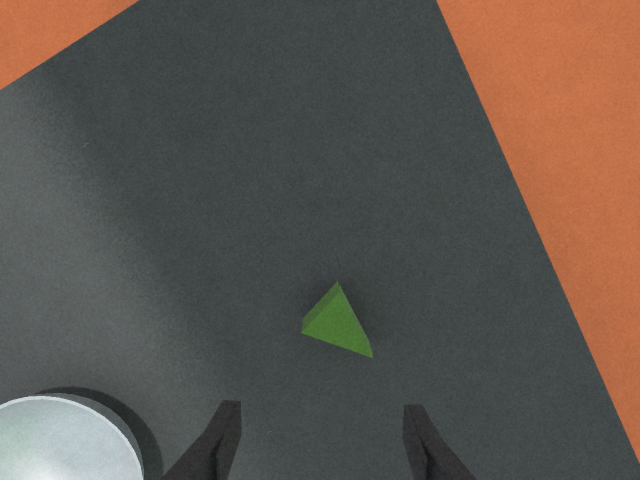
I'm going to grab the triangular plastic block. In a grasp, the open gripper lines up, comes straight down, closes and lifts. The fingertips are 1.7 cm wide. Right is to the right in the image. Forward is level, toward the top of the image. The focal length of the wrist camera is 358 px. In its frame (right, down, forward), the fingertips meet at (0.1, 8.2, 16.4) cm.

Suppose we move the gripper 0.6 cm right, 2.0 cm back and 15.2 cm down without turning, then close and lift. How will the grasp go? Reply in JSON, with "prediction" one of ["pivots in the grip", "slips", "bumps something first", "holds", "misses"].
{"prediction": "holds"}
